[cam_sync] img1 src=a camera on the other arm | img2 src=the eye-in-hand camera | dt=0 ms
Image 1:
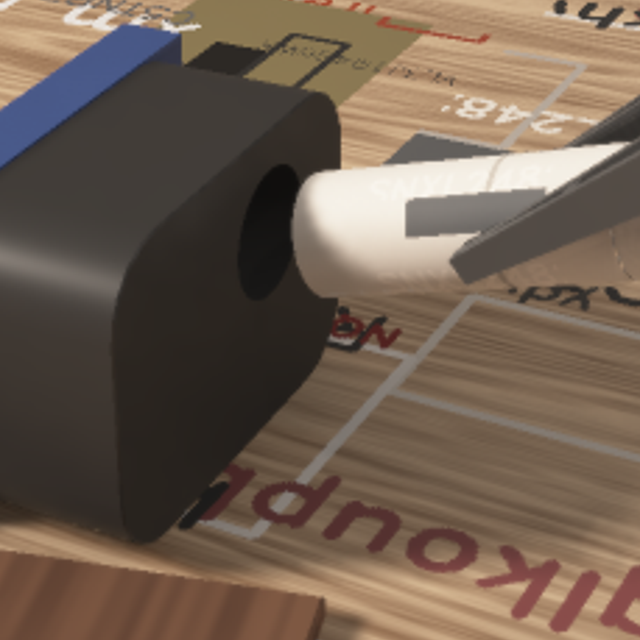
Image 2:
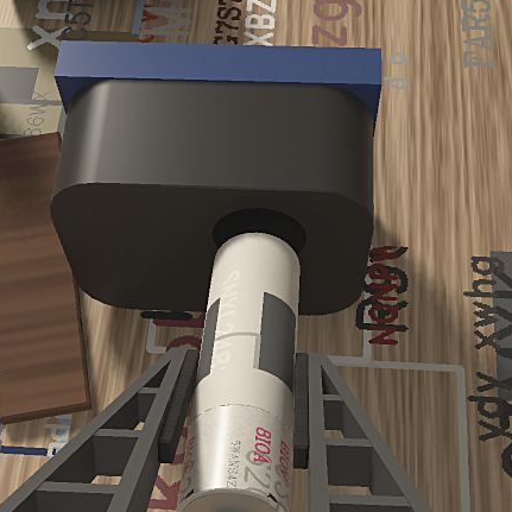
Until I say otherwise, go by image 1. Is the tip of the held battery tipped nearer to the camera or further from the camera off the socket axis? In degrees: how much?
10 deg further
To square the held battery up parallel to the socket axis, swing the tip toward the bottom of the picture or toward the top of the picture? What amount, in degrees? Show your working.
Tip at (323, 235)
20 mm back along its center line: (447, 226)
If it were straight, that would be at (452, 264)
The difference has a component of 36.0 px toward the top of the picture
At about 7.18 px/mm, that's 36.0 / 7.18 = 5.0 mm
Its tail end leans asin(5.0 / 20) = 14° that way, so its tip points toward the bottom of the picture
Answer: 14 deg up
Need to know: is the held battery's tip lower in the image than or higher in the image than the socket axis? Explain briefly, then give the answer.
Tip at (323, 235), socket at (270, 232)
Gap along the axis ≈ 8.6 mm
Pushed straight in, it lands at (270, 223)
Its miss has a component of 9.0 px toward the top of the picture
Scale that way ≈ 6.82 px/mm
Offset = 9.0 / 6.82 = 1.3 mm
Answer: Higher
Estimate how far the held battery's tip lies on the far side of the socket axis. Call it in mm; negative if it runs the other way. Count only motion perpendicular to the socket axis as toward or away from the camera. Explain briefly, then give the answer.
Image 1: tip at (323, 235), socket at (270, 232)
Image 2: tip at (256, 266), socket at (259, 237)
Let g be the gap along the axis, d the offset away from image 1's camera, and s the offset downward in image 1
s ≈ -1.3 mm
In image 1 it looks 7.5 mm out along the axis: 0.92 g + 0.4 d = 7.5
In image 2 it looks -0.1 mm across the axis (right is positive): 0.88 d - 0.47 s = -0.1
Solving: g = 8.5 mm, d = -0.8 mm
Answer: -0.8
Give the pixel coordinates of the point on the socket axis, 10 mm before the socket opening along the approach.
(332, 246)
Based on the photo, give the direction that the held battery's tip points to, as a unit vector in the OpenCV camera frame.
[-0.81, 0.02, 0.59]
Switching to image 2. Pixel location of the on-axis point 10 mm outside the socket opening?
(256, 276)
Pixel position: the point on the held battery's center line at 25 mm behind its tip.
(248, 348)
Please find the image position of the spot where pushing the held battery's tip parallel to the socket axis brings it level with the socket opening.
(258, 233)
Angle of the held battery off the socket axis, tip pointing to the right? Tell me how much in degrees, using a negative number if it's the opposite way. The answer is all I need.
1
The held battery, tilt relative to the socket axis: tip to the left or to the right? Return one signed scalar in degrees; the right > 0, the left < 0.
1
